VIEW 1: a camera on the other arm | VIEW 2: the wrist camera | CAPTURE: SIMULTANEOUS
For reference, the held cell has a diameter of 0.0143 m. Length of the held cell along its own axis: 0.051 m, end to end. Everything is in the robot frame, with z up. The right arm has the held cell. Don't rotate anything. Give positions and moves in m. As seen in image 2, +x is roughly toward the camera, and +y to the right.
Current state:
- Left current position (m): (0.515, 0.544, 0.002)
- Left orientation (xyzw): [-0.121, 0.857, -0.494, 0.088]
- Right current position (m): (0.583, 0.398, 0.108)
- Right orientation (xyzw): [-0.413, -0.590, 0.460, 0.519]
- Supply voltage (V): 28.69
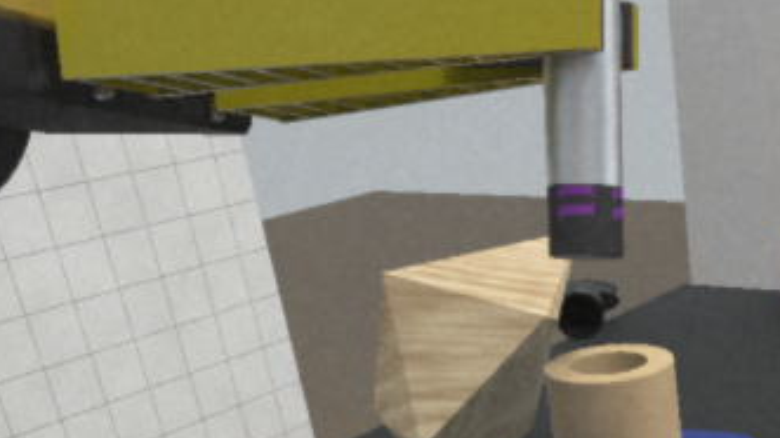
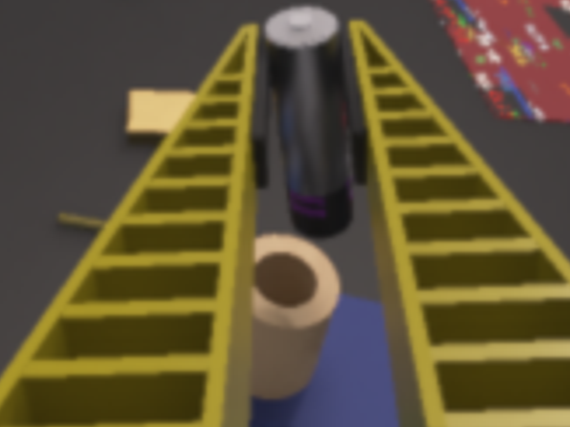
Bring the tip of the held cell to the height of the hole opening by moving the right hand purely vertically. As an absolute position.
(0.583, 0.398, 0.086)

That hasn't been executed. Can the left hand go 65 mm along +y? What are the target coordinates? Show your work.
Now at (0.515, 0.544, 0.002)
Move by (0.000, 0.065, 0.000)
x: 0.515 + 0.000 = 0.515
y: 0.544 + 0.065 = 0.609
z: 0.002 + 0.000 = 0.002
Answer: (0.515, 0.609, 0.002)
